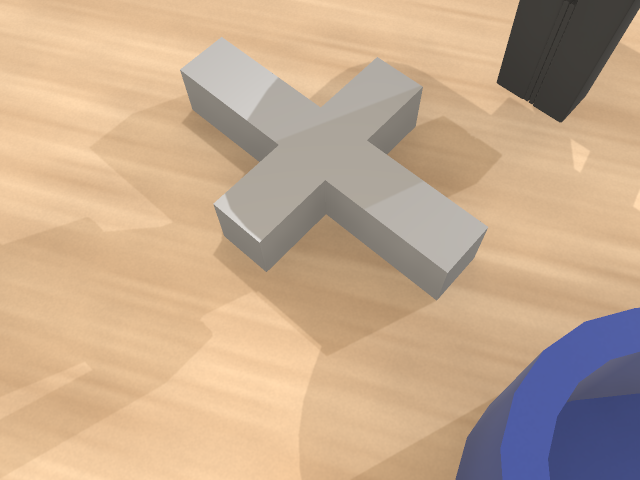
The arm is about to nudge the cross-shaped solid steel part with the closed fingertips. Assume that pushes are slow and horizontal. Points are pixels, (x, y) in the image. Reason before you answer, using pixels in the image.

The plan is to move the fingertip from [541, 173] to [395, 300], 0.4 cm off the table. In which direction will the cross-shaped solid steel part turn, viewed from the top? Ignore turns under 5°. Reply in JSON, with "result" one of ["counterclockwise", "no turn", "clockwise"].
Center of mass: [323, 161]
Looking along the push, its line passes 4.3 cm left of the center of mass.
Pushing on the left turns it clockwise.
Answer: {"result": "clockwise"}
